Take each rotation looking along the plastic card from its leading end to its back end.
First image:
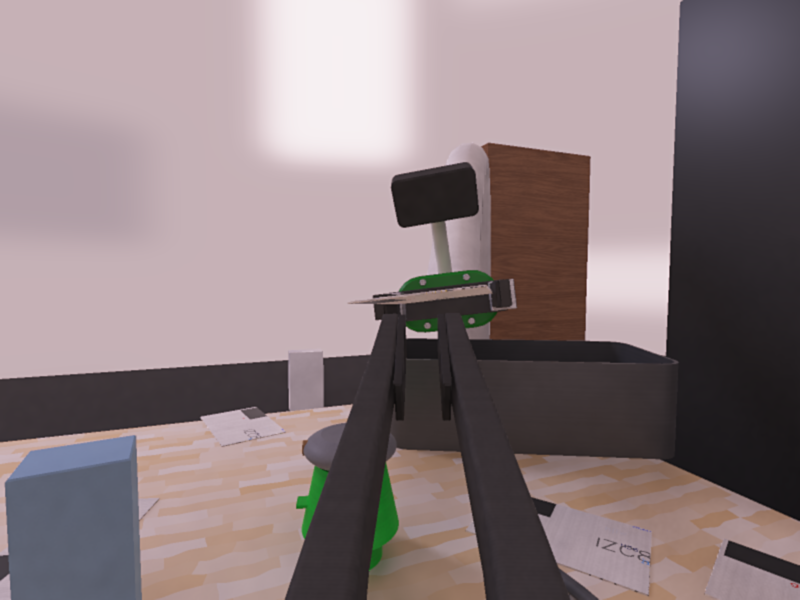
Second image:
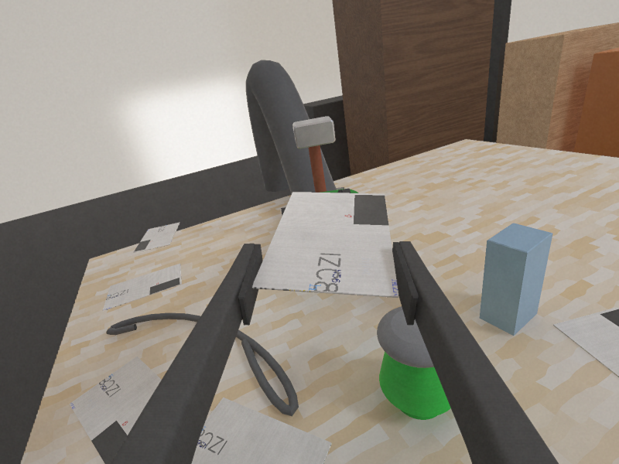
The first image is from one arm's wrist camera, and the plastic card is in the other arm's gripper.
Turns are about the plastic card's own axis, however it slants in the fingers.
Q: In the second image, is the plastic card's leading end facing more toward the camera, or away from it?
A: away
